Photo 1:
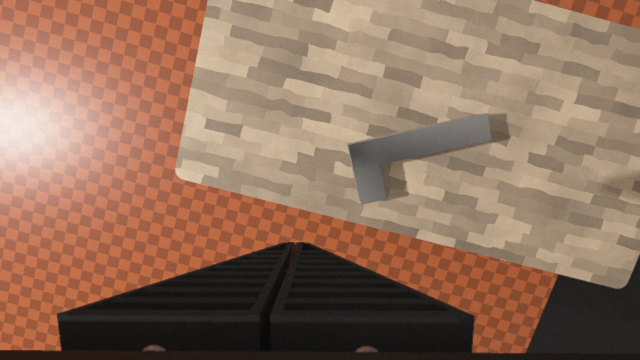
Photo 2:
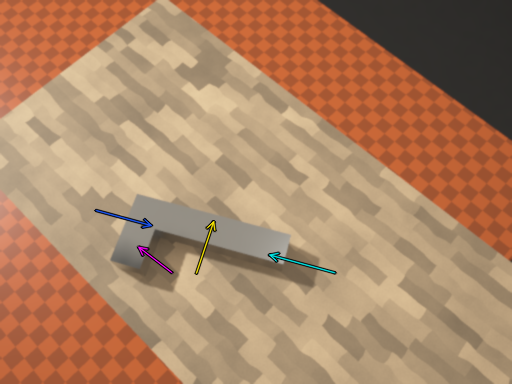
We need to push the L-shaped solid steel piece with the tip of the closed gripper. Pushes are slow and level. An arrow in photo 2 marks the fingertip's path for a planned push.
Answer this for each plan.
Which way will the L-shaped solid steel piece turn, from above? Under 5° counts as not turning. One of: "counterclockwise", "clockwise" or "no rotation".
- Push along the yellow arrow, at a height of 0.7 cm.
counterclockwise
